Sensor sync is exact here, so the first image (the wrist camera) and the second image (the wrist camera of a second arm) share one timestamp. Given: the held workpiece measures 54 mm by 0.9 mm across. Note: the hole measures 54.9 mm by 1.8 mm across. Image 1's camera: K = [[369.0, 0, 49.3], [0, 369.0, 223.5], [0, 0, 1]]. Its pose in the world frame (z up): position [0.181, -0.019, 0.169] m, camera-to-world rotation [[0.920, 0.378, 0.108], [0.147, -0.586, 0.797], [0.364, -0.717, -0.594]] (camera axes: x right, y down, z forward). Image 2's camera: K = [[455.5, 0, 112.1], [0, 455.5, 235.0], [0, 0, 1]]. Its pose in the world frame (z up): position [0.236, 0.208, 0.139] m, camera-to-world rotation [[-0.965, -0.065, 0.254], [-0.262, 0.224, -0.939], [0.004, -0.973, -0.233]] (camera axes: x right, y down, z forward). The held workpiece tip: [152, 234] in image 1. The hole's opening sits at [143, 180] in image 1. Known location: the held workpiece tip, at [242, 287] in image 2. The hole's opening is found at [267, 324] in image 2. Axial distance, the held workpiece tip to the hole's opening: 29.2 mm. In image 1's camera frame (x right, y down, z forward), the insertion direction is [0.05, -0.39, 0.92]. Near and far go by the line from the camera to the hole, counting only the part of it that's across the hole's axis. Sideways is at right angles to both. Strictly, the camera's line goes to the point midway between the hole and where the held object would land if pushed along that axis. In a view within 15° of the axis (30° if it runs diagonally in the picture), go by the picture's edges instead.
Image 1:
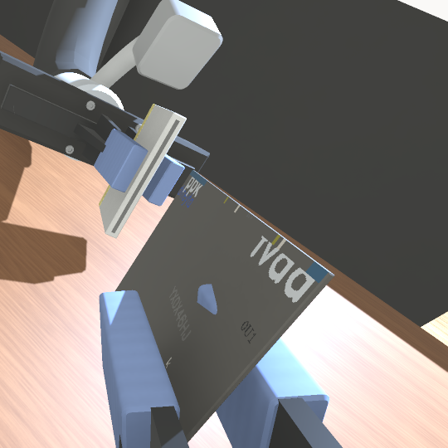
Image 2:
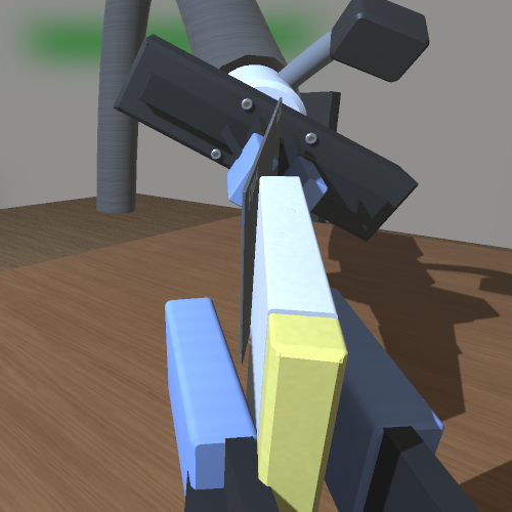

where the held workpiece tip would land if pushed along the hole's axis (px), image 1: [138, 207]
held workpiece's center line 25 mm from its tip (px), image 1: [160, 260]
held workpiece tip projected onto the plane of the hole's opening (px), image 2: [240, 368]
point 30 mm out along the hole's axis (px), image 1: [159, 203]
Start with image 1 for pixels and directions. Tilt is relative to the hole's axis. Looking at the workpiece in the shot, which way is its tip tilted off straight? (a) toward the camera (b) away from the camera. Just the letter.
b
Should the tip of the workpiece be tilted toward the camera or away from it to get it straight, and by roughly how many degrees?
Toward the camera, 8.4°
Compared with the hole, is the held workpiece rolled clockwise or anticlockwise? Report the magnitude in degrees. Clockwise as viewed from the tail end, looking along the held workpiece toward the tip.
1.2° clockwise
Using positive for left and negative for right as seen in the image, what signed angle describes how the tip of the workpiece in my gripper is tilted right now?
-2.6°
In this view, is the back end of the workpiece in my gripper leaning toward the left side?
Yes
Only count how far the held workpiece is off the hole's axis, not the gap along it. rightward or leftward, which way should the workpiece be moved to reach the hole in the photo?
rightward
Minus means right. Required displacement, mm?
-8 mm
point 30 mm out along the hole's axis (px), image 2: [262, 246]
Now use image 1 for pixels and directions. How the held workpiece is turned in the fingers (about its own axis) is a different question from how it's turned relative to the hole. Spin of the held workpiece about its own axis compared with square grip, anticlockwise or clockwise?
clockwise
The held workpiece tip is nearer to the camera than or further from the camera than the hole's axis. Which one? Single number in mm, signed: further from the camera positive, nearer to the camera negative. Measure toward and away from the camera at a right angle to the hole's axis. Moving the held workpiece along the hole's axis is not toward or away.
10
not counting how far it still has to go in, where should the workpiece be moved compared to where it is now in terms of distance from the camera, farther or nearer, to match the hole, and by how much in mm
nearer, 10 mm
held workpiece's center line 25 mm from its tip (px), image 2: [255, 239]
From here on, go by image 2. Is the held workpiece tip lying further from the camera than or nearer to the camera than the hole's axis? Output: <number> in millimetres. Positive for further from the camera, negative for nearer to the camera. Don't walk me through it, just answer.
11
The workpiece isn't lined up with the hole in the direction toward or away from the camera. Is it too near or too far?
Too far
